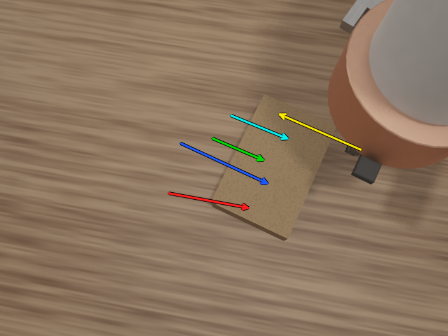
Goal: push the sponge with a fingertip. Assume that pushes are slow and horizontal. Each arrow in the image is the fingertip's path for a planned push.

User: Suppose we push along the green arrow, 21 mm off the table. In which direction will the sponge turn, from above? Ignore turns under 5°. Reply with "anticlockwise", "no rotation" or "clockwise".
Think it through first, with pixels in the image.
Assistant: The push goes from (212, 138) to (262, 159).
In the image, it goes mostly right.
The center of mass is at (273, 167).
The push's line passes through the center of mass.
Pushing right, through the center of mass, slides it with almost no turn.
Answer: no rotation
